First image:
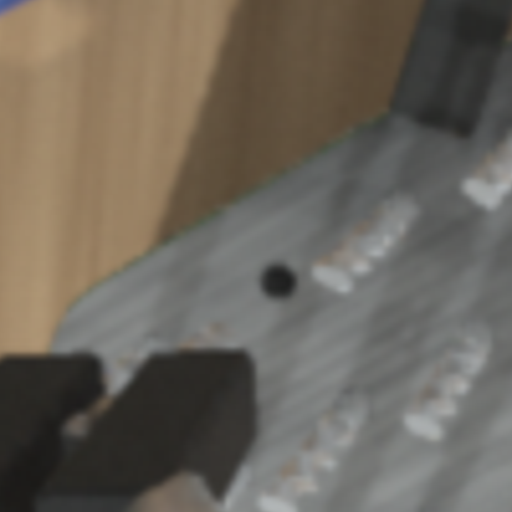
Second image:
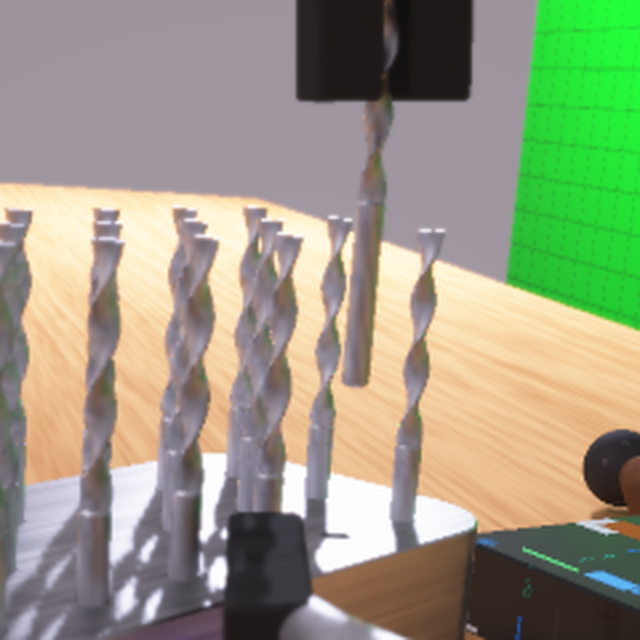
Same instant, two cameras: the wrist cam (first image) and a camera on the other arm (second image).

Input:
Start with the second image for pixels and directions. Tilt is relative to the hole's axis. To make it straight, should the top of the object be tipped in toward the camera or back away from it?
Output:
It should be tipped 4 degrees back away from the camera.
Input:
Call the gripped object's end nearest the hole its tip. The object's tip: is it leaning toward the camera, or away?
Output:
away
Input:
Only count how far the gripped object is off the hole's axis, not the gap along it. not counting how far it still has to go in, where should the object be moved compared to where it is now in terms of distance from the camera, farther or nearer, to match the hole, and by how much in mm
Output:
nearer, 2.5 mm
